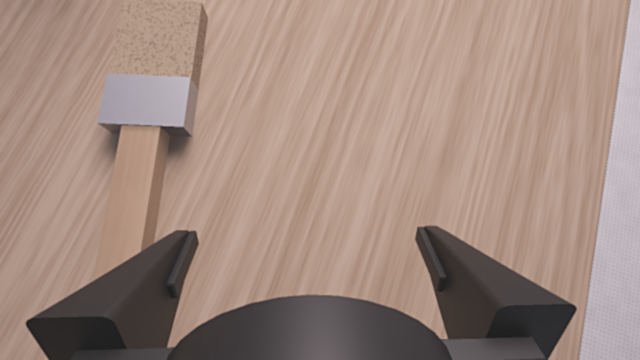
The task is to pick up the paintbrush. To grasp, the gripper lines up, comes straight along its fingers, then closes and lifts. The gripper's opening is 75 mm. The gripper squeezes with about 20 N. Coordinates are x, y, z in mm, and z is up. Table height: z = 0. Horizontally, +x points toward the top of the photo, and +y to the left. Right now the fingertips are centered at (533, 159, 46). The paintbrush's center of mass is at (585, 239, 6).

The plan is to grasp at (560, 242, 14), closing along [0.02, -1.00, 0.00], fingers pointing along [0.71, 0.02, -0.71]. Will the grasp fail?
Yes.
